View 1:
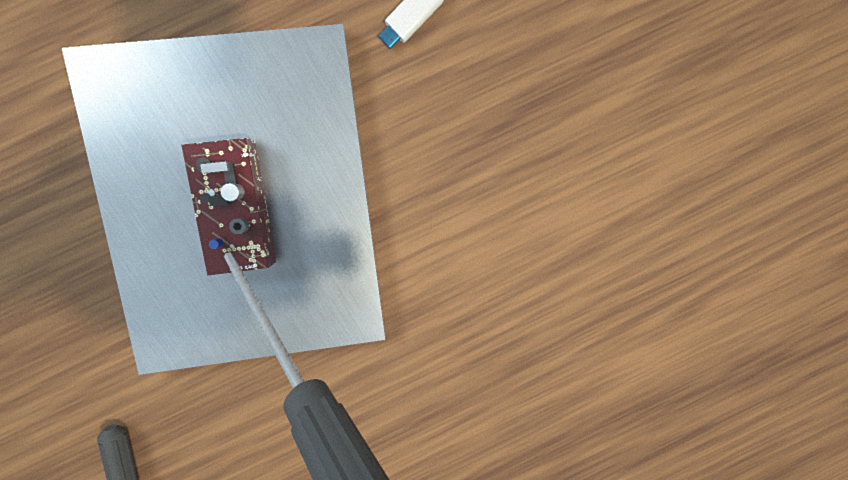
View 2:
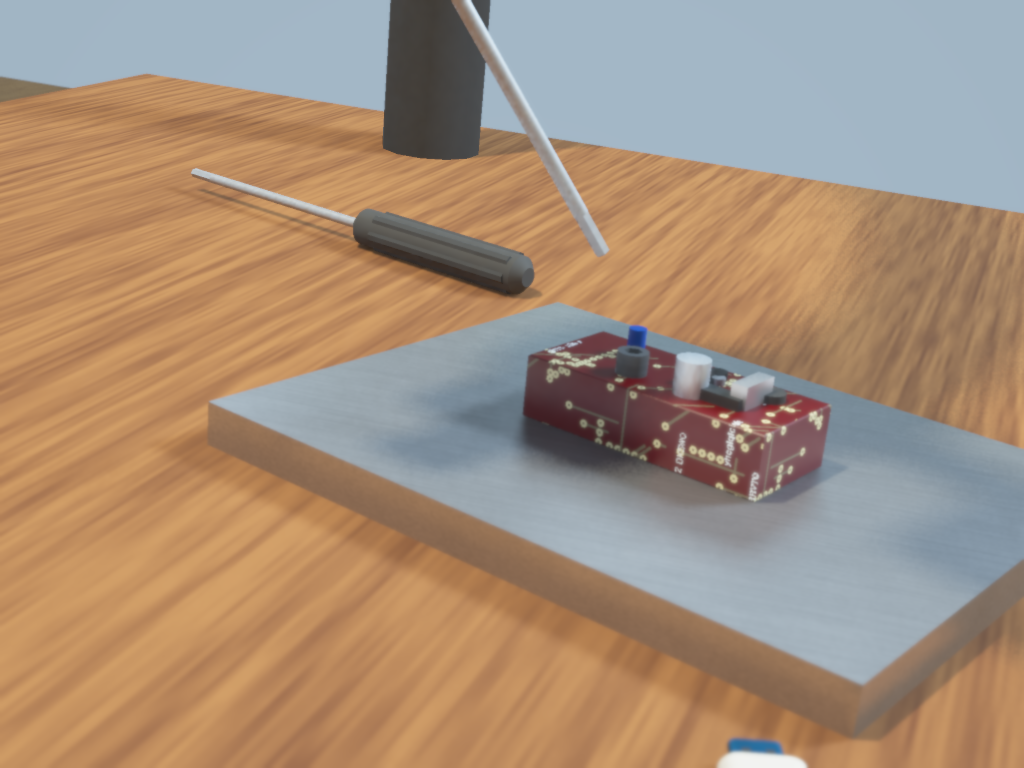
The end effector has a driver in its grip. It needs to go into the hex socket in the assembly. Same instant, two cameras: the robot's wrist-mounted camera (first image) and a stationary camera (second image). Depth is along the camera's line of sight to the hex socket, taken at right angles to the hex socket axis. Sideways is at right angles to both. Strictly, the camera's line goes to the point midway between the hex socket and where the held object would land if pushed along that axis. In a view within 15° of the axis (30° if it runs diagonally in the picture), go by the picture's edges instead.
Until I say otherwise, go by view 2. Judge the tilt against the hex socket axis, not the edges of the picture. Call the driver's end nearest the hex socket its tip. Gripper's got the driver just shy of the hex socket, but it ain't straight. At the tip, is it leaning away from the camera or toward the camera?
Away

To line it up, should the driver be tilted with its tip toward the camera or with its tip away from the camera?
Tilt it 13° with its tip toward the camera.

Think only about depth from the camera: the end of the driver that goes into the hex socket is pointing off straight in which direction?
Away from the camera

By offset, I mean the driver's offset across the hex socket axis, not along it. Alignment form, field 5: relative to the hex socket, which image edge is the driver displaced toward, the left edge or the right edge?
Left edge

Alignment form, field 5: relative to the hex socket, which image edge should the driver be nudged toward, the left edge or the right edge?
Right edge

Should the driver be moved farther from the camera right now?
No

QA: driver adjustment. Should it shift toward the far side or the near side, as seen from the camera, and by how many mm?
Near side, 4.2 mm

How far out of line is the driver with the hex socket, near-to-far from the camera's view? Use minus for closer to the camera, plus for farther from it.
+4.2 mm

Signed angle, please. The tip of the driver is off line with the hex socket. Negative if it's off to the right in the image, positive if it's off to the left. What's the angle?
-32°

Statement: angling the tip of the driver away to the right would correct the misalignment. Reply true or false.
false

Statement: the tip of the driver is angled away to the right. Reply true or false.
true
